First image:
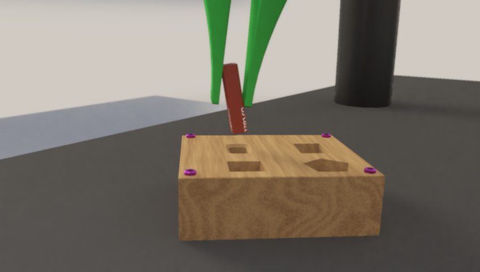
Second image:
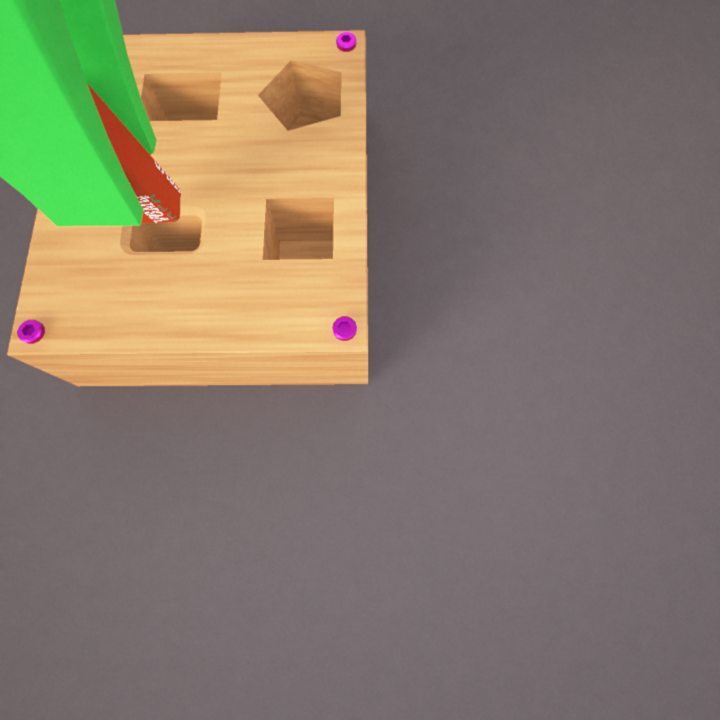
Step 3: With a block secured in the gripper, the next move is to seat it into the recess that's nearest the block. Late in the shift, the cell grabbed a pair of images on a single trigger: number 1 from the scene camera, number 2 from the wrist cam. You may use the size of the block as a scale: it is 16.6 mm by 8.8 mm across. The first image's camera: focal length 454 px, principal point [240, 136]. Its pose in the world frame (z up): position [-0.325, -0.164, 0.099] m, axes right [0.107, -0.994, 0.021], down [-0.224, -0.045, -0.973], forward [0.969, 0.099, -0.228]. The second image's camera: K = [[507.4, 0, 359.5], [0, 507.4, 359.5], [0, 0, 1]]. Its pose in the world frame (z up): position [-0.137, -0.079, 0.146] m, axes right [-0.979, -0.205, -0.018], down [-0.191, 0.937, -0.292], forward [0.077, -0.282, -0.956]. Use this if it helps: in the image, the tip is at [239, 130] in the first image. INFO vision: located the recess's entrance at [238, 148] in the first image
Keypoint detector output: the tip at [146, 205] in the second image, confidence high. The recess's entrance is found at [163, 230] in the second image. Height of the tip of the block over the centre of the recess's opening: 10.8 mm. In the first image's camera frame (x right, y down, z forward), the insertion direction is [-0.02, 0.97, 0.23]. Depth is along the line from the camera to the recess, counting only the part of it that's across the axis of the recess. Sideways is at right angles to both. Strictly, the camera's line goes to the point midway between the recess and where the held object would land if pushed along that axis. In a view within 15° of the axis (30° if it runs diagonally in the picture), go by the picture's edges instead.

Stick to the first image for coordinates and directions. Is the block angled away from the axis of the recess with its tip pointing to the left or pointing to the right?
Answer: Right
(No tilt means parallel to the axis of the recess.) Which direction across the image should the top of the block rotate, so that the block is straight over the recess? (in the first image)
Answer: Right
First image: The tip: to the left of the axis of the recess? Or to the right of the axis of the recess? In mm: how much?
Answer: 0.0 mm
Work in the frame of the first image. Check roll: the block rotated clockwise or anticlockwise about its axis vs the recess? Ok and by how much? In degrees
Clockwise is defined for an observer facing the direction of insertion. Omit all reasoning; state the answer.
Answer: 0 degrees
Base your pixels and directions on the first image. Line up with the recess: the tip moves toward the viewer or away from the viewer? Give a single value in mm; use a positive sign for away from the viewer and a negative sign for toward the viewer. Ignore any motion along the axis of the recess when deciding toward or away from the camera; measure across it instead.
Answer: +0.2
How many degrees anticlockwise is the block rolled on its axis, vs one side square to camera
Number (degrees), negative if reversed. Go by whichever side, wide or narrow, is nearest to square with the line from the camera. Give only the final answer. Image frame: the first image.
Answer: +4
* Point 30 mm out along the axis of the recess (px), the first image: [239, 97]
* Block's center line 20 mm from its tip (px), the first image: [233, 96]
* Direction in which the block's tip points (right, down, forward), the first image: [0.16, 0.96, 0.21]
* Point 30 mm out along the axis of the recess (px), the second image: [105, 150]
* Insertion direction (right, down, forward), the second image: [0.02, 0.29, 0.96]
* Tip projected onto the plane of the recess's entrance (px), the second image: [164, 230]
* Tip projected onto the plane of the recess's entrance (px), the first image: [238, 148]
